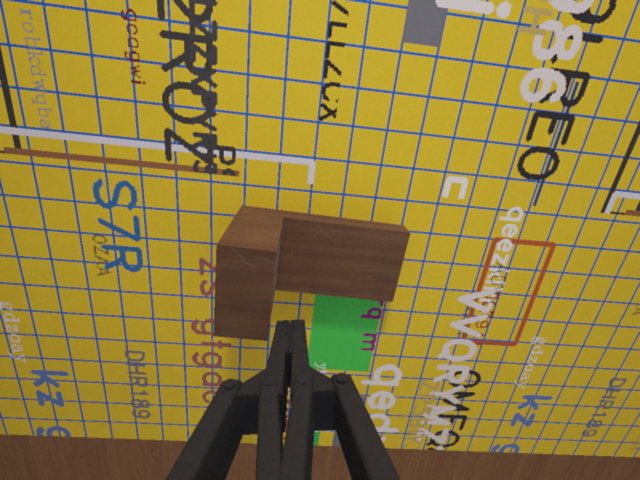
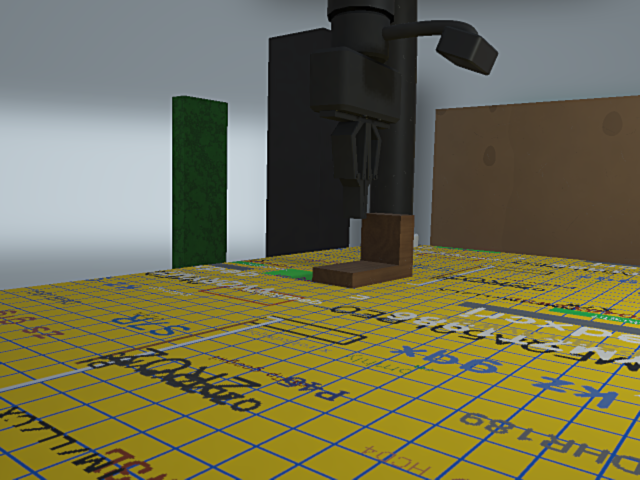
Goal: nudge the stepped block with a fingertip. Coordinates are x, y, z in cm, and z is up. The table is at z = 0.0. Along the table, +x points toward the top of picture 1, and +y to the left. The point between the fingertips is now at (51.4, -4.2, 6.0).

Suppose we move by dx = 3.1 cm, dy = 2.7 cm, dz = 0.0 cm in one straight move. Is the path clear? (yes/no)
no
